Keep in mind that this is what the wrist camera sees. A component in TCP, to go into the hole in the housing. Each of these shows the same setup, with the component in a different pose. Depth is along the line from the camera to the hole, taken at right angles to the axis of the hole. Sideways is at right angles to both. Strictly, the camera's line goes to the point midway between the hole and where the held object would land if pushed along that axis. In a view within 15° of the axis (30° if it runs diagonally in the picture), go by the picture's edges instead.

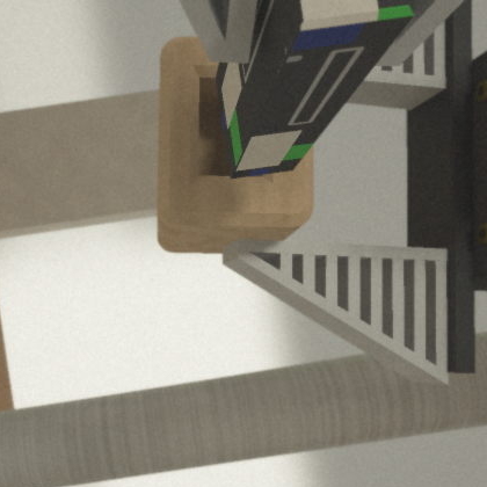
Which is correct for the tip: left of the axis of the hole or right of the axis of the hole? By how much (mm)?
3.9 mm right
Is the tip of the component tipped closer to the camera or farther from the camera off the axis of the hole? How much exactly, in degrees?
0°
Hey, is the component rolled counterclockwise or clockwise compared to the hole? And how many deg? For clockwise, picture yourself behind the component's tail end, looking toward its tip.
9° counterclockwise
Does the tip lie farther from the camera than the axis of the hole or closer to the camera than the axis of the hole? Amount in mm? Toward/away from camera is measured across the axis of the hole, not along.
4.3 mm closer

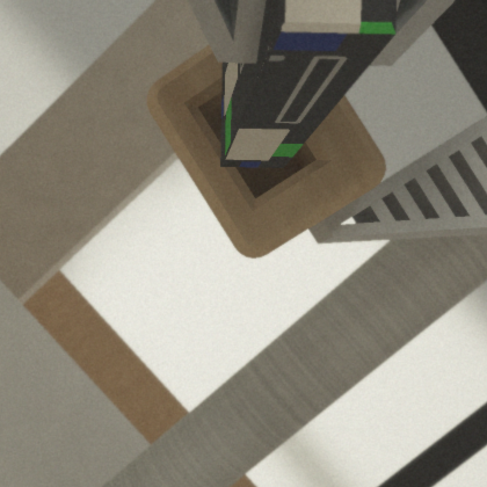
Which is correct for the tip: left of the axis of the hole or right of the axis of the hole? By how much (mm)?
0.9 mm left
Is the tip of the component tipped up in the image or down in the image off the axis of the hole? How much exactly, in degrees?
5° down
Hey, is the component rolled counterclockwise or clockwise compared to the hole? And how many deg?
33° clockwise
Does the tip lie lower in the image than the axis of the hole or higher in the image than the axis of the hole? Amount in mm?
1.8 mm higher

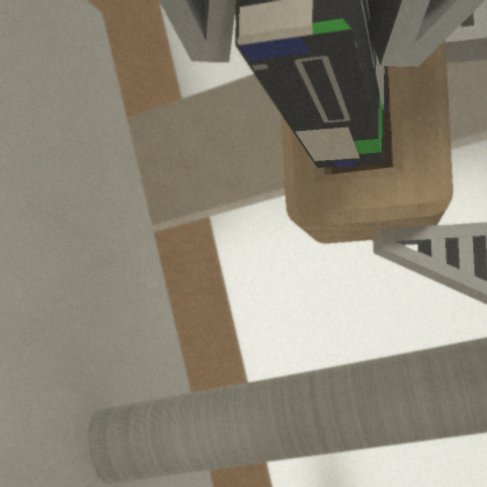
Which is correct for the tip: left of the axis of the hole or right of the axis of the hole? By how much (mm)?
0.2 mm right
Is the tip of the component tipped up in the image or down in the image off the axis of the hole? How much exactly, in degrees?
2° down
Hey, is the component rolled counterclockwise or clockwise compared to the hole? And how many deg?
4° clockwise
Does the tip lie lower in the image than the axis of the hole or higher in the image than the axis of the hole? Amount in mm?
3.7 mm lower

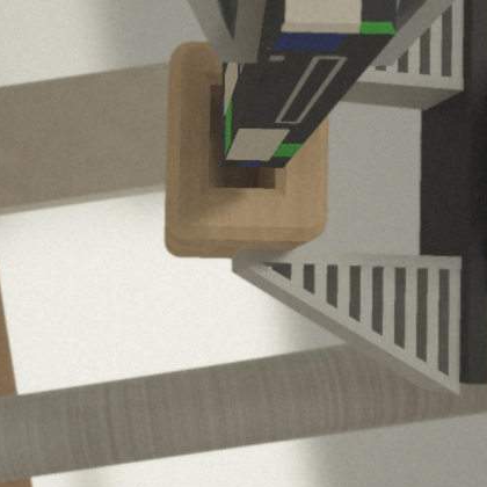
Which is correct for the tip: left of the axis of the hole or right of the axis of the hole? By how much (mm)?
0.0 mm
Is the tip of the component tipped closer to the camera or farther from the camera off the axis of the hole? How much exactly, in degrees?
0°
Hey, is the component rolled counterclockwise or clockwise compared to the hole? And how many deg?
0°
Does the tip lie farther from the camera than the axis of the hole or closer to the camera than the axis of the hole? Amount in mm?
0.0 mm

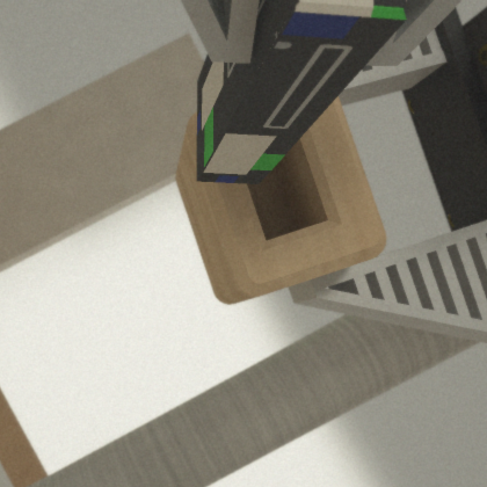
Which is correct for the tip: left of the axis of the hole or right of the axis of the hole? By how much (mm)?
12.8 mm left
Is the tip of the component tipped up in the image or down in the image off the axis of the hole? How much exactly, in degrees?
3° down
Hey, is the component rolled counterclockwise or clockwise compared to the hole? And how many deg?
20° clockwise
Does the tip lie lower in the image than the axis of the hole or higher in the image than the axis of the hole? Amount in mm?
5.3 mm higher
